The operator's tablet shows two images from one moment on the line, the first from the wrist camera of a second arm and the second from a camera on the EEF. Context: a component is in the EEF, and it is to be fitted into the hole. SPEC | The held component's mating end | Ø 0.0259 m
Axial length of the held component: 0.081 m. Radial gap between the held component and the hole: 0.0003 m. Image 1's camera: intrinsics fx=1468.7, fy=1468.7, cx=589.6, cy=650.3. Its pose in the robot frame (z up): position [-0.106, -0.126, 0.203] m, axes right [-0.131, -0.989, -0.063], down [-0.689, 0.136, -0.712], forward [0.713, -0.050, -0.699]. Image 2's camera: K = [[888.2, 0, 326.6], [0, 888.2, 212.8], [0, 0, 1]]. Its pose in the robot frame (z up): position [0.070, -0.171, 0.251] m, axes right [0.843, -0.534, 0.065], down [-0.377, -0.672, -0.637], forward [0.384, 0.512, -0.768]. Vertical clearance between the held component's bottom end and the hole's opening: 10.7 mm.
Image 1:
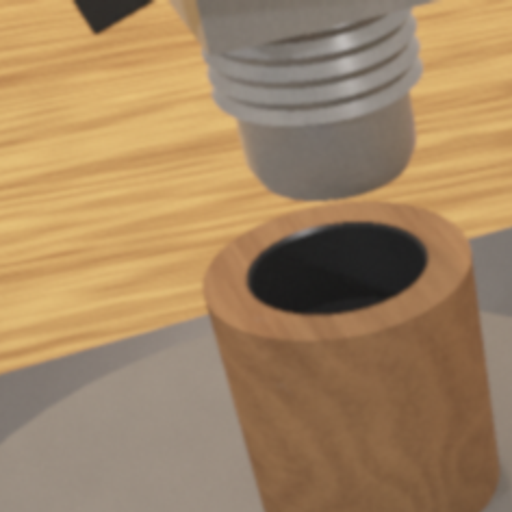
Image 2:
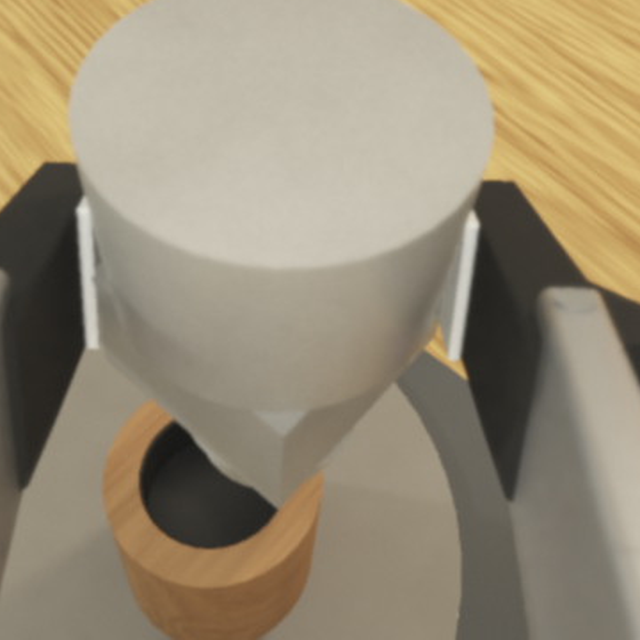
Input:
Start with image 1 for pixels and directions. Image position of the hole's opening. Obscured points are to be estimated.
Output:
[337, 266]
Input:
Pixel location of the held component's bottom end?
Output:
[335, 165]
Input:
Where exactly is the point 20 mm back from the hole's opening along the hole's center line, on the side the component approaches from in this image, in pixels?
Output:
[311, 140]
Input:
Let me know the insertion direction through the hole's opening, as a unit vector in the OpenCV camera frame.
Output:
[0.06, 0.71, 0.70]
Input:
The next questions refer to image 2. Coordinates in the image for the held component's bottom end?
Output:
[271, 427]
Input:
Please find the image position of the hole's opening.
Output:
[214, 473]
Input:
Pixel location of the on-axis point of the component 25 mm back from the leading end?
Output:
[274, 355]
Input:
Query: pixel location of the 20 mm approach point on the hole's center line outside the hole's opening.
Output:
[210, 425]
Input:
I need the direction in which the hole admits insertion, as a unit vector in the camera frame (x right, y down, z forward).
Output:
[-0.06, 0.64, 0.77]
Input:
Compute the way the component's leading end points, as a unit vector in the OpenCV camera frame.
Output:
[-0.07, 0.64, 0.77]
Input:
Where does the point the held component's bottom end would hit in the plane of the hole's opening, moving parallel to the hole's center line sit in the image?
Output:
[270, 452]
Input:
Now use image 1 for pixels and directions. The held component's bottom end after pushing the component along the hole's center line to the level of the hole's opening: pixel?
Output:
[347, 229]
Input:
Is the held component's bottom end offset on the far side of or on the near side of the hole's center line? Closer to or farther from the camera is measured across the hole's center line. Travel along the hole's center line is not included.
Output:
Far side
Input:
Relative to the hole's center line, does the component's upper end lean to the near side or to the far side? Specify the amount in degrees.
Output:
0°
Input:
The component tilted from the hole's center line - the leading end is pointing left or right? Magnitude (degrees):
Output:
0°
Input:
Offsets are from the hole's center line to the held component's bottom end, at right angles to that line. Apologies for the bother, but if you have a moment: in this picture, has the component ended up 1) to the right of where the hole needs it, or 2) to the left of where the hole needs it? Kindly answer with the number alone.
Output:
1
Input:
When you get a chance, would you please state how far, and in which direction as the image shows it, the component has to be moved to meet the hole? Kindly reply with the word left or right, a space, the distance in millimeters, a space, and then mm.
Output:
left 2.6 mm
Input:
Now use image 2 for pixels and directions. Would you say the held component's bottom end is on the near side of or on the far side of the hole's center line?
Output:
Far side
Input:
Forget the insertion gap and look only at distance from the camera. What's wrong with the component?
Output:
Too far from the camera.
